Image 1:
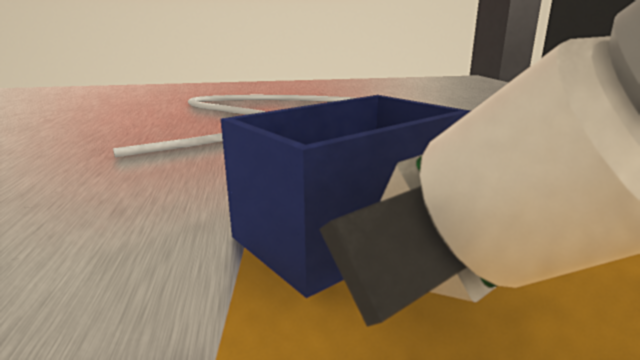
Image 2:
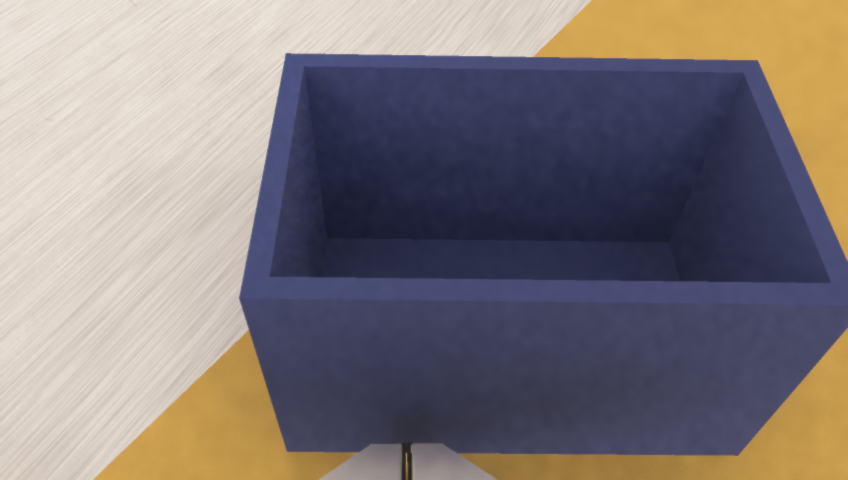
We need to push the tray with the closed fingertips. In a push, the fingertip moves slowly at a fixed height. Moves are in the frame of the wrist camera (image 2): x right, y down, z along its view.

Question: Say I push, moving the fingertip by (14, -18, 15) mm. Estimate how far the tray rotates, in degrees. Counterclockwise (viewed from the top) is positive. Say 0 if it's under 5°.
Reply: 0

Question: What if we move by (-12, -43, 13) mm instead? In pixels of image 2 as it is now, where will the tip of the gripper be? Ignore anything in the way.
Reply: (347, 247)
